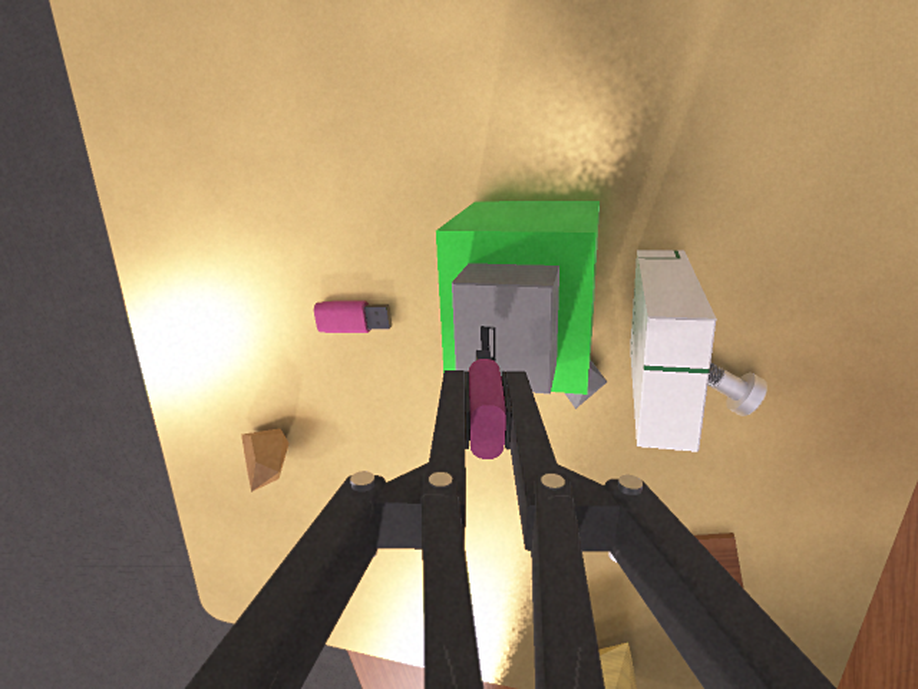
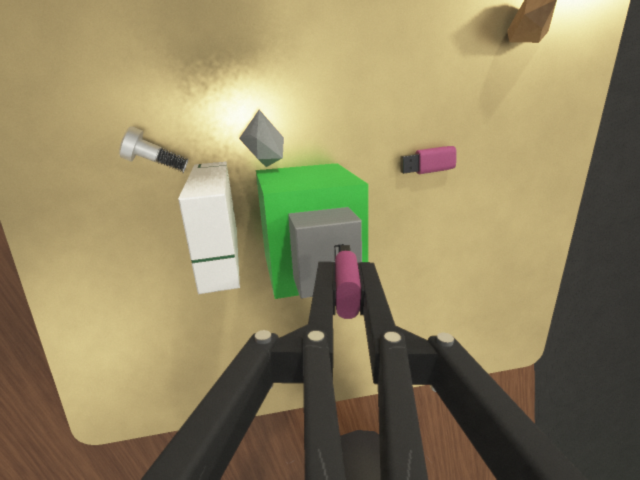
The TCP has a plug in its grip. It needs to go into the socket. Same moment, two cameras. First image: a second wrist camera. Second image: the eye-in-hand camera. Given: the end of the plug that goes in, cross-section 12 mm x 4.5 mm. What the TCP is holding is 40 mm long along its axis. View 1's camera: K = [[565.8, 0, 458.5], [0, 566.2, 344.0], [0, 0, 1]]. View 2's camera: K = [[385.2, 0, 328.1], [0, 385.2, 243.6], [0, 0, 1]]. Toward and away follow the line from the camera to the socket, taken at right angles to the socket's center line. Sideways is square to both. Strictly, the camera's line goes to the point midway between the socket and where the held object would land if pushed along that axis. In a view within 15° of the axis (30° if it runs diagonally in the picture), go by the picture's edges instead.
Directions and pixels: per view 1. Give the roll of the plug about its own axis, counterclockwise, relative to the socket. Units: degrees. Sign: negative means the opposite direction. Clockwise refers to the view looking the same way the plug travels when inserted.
-3
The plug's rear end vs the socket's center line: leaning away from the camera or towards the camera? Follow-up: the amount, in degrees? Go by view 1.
towards, 6°
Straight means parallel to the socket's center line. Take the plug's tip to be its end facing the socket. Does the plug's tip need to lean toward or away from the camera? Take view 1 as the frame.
It needs to lean toward the camera.
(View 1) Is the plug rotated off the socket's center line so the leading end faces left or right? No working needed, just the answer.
left
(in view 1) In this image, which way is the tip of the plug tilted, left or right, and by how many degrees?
Left, 12 degrees
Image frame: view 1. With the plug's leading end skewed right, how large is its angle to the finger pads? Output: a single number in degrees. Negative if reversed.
0
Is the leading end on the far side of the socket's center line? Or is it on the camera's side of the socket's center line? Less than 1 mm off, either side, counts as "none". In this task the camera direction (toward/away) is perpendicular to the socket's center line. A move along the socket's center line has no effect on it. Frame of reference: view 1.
far side
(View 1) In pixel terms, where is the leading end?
[482, 367]
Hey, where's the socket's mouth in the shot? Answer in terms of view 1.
[488, 344]
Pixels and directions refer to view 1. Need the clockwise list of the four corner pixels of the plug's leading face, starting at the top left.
[475, 349], [490, 349], [488, 384], [474, 383]
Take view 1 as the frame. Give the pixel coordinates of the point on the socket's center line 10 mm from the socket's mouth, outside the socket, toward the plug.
[482, 356]
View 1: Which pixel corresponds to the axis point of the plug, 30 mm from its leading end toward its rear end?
[486, 414]
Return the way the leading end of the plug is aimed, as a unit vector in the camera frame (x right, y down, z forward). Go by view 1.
[0.00, -0.38, 0.92]
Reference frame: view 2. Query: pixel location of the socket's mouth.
[339, 256]
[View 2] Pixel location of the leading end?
[344, 256]
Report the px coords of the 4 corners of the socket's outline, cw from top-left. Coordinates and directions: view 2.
[334, 245], [344, 243], [344, 267], [335, 268]
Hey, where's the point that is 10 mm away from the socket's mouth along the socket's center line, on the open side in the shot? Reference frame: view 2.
[345, 264]
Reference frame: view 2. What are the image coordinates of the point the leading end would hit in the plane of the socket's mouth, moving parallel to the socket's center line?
[339, 248]
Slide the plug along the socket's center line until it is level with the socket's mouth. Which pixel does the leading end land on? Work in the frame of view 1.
[488, 354]
